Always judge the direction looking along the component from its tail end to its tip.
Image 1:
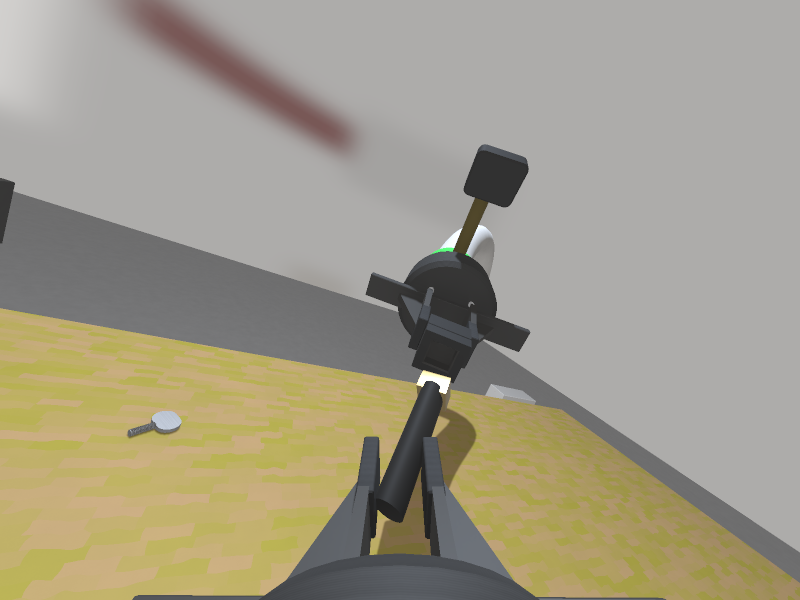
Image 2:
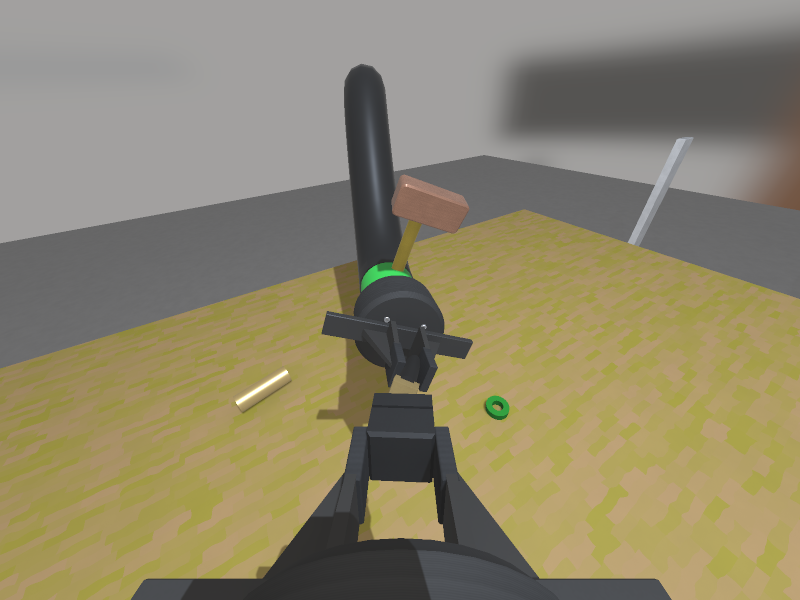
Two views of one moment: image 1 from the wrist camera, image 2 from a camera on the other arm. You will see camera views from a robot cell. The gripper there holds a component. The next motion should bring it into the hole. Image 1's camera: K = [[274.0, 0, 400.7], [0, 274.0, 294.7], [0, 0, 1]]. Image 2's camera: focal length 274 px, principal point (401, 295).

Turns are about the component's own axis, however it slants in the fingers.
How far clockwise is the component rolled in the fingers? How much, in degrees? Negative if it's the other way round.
-6
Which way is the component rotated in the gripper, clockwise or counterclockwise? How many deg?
6 degrees counterclockwise
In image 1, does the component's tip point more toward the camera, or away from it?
Away
